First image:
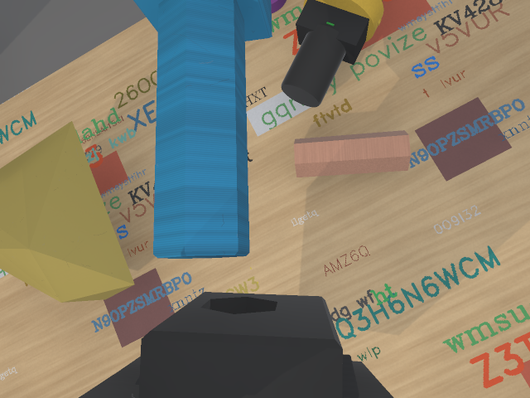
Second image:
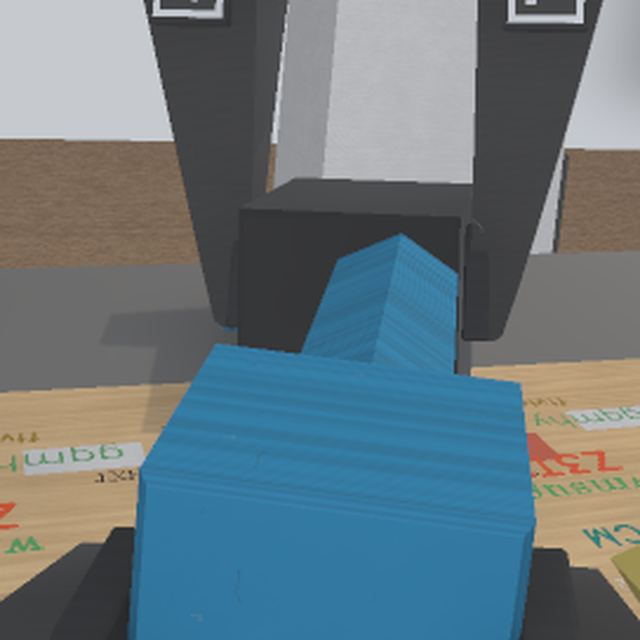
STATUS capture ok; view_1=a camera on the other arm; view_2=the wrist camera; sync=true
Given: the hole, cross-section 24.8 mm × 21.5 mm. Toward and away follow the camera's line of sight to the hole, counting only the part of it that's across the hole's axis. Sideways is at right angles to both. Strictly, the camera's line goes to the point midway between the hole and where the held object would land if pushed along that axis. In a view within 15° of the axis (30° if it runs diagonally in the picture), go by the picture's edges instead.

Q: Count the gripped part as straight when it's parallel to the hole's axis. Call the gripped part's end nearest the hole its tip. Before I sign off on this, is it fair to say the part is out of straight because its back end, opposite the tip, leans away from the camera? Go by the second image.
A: Yes

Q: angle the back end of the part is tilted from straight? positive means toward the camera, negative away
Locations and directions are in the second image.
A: -4°

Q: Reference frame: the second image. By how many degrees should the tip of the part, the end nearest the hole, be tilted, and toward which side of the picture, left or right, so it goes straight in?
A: 6° to the right
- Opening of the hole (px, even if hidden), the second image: (367, 379)
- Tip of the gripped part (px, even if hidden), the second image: (394, 297)
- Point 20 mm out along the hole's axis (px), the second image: (350, 413)
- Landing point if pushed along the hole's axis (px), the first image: (201, 320)
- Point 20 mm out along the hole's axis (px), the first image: (242, 237)
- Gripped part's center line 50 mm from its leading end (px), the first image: (203, 73)
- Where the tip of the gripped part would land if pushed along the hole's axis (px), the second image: (405, 279)
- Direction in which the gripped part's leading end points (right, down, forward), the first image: [0.03, 0.98, -0.18]
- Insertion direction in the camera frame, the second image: [0.14, -0.06, 0.99]

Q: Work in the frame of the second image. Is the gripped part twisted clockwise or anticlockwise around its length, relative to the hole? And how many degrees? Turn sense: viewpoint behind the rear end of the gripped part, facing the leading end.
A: Clockwise, 6 degrees
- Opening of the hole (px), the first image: (240, 304)
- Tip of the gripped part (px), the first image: (203, 257)
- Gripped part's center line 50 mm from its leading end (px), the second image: (368, 425)

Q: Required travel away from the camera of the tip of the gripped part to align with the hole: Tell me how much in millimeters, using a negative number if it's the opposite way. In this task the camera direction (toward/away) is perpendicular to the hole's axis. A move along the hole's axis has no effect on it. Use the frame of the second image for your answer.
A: +20.9
